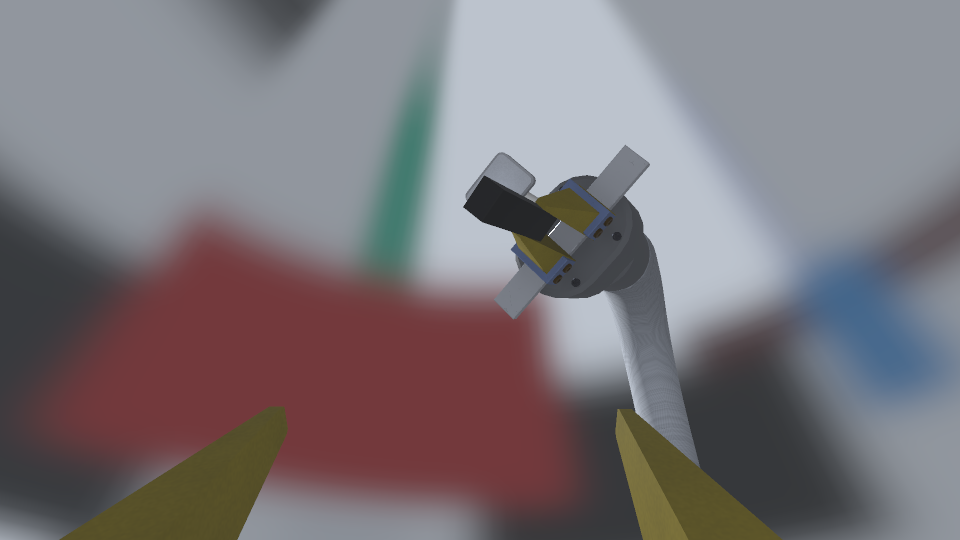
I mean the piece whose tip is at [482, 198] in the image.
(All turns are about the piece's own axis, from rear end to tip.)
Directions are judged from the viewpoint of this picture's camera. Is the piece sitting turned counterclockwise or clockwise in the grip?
Counterclockwise
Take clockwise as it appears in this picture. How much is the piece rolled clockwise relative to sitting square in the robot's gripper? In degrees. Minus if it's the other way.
-5
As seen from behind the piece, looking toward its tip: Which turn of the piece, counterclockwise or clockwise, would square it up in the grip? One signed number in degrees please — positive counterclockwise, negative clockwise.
5
